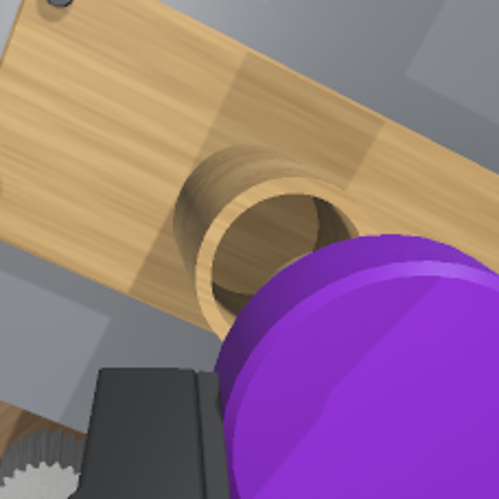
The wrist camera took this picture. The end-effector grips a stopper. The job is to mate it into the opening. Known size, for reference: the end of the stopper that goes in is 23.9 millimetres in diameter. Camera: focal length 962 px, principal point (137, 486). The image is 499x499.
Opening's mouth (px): (288, 273)
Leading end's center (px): (325, 330)
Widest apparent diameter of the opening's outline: 161 px
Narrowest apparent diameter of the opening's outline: 148 px
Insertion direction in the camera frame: [-0.04, -0.43, 0.90]
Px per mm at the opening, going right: 6.4
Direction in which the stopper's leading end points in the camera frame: [-0.02, -0.44, 0.90]
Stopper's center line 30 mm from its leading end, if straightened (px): (393, 418)
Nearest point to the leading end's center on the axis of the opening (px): (335, 332)
